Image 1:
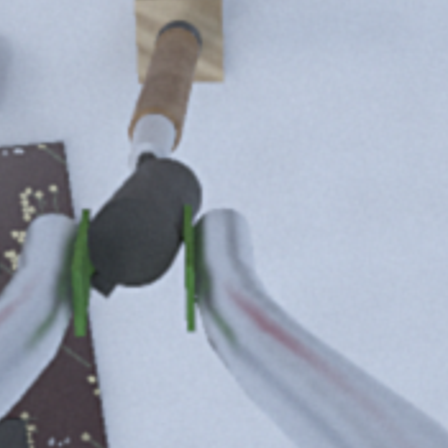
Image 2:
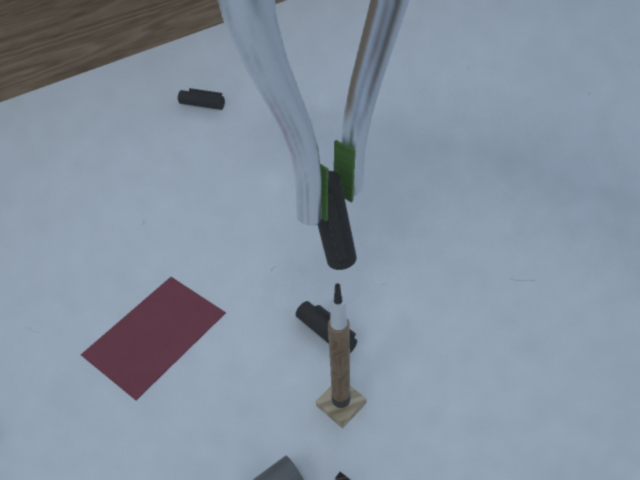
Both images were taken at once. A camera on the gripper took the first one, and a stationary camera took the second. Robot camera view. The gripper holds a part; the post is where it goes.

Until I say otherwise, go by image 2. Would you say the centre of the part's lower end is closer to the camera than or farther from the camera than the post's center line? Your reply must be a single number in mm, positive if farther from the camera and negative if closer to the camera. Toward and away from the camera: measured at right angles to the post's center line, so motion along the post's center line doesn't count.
3.7

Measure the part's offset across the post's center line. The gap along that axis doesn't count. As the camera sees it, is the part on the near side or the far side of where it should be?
the far side

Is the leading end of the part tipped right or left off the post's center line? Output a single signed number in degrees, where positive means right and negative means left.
9

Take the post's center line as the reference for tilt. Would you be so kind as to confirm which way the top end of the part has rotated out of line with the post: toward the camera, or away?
Away

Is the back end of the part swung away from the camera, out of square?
Yes
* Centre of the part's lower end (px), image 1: (164,195)
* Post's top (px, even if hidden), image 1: (142,181)
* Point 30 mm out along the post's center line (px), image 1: (122,256)
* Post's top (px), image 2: (337,285)
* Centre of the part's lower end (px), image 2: (341,259)
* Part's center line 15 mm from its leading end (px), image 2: (334,228)
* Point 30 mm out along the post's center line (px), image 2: (335,228)
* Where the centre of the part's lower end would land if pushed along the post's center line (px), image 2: (342,277)
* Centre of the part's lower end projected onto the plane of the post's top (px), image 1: (168,173)
